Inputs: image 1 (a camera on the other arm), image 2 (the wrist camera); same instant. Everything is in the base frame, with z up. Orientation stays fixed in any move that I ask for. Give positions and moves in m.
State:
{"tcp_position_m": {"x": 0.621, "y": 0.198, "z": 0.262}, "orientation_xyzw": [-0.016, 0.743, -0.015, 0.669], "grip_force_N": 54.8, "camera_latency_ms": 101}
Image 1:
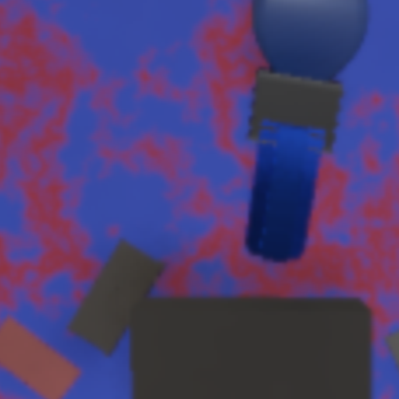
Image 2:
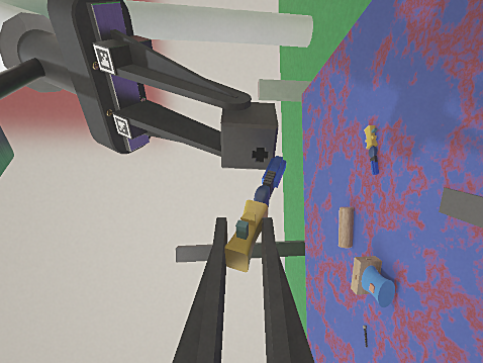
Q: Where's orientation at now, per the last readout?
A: [-0.016, 0.743, -0.015, 0.669]
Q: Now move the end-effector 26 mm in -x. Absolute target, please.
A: {"x": 0.595, "y": 0.198, "z": 0.262}
